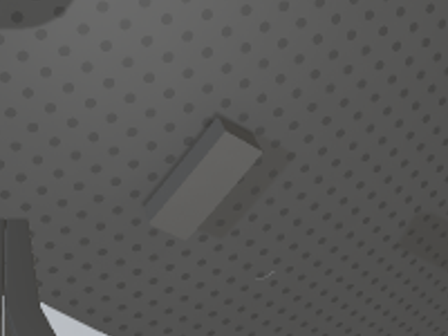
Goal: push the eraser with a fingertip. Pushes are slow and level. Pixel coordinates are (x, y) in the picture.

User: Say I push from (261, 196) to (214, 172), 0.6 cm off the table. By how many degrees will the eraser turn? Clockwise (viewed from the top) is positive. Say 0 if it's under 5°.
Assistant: -29
